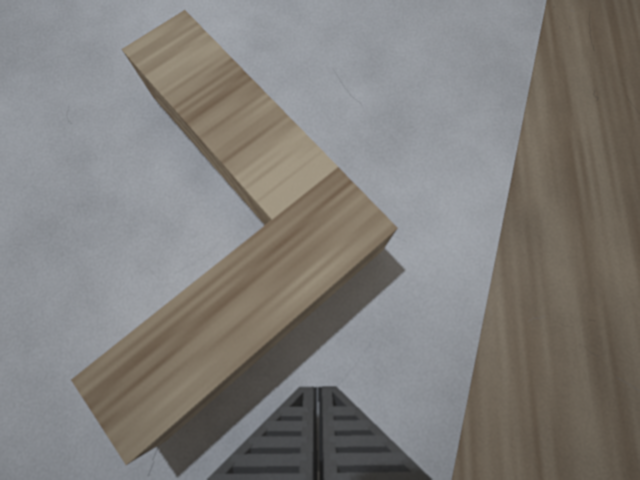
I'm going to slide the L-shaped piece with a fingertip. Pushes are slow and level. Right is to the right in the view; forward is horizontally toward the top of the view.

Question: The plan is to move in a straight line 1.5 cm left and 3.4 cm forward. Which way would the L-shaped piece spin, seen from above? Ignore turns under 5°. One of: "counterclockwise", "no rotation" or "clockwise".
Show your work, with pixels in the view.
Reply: The push goes from [317, 397] to [264, 271].
In the view, it goes mostly up.
The center of mass is at [242, 216]. Projected to the push's height, it's at [237, 207].
The push's line passes through the center of mass.
Pushing up, through the center of mass, slides it with almost no turn.
Answer: no rotation

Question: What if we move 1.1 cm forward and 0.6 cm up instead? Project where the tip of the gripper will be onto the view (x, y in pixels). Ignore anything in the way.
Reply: [317, 352]

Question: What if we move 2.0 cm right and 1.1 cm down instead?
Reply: [387, 392]
